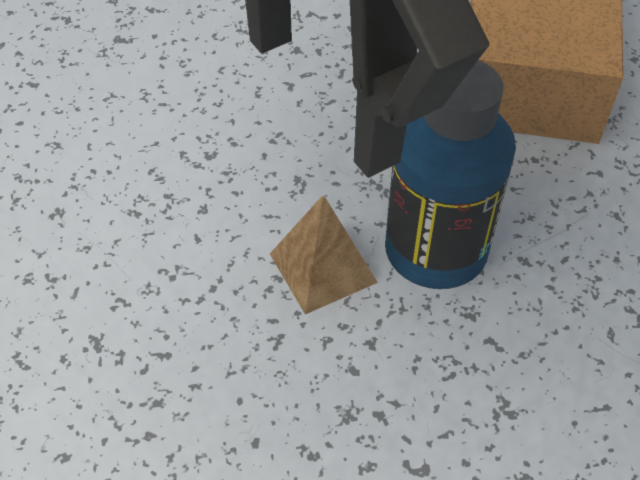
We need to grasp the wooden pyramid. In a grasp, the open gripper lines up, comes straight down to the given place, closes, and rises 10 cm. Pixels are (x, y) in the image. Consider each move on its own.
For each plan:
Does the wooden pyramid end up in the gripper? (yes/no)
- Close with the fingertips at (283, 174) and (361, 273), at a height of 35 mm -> yes
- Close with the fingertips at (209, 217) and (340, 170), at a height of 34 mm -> no
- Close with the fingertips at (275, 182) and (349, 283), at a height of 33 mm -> yes
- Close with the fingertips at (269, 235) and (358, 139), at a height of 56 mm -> no
